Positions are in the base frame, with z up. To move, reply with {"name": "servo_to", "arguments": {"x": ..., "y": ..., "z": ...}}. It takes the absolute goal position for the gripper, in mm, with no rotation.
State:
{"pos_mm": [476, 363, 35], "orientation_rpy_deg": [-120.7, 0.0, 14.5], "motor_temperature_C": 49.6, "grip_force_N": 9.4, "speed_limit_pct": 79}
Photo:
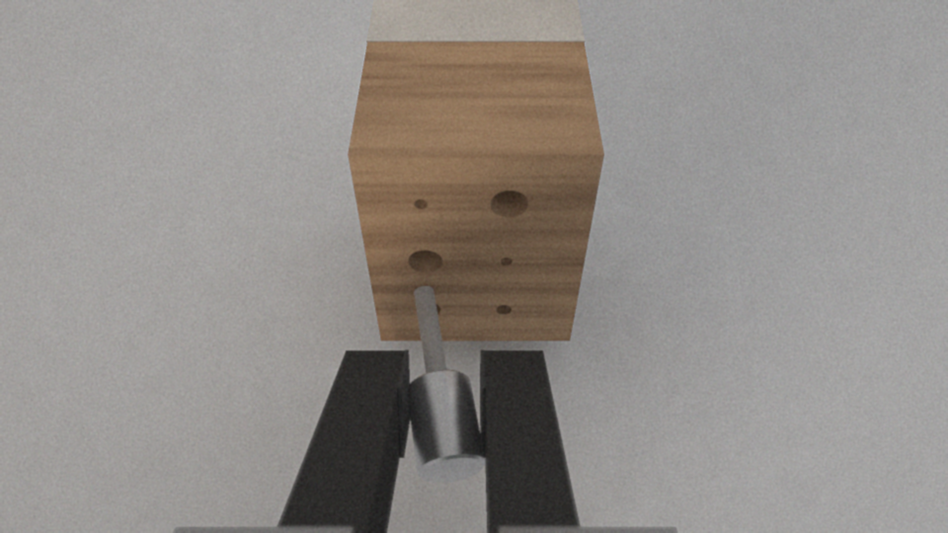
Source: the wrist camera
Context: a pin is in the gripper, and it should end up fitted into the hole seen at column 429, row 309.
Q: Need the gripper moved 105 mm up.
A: {"name": "servo_to", "arguments": {"x": 476, "y": 363, "z": 140}}
